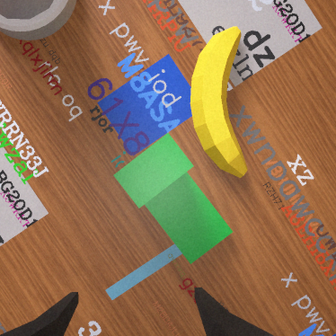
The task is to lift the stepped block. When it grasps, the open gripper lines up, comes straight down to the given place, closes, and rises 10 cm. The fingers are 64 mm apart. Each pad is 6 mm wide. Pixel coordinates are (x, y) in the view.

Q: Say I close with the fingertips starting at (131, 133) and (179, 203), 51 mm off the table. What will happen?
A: It's held firmly, and lifts cleanly.
